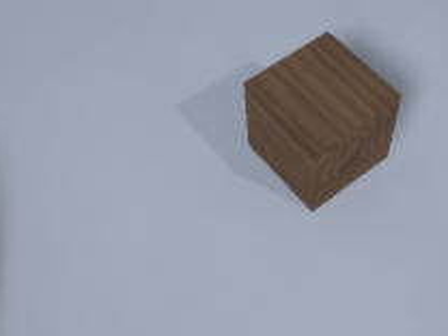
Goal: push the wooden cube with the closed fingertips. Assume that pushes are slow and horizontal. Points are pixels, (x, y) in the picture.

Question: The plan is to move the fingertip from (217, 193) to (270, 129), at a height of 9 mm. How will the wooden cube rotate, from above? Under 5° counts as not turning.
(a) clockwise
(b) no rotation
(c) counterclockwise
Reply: a
